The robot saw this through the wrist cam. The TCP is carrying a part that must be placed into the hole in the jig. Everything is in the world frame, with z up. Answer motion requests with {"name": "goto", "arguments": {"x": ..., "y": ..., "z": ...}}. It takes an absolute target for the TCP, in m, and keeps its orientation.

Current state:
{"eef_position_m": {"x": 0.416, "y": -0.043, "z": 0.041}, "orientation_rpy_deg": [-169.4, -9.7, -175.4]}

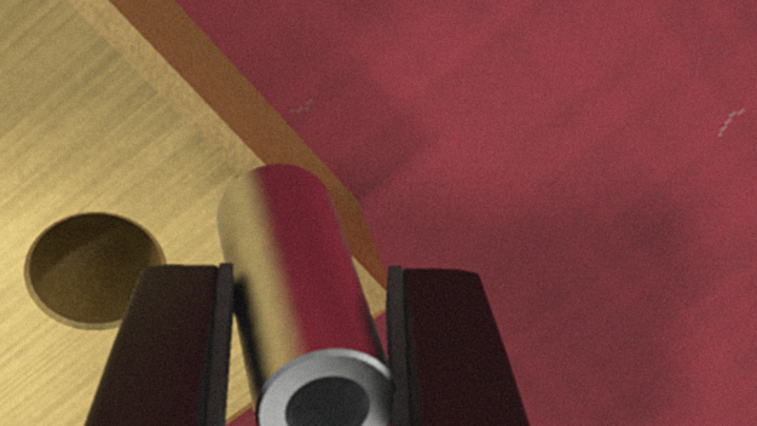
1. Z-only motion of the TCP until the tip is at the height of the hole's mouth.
{"name": "goto", "arguments": {"x": 0.416, "y": -0.043, "z": 0.036}}
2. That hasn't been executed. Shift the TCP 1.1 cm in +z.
{"name": "goto", "arguments": {"x": 0.416, "y": -0.043, "z": 0.052}}
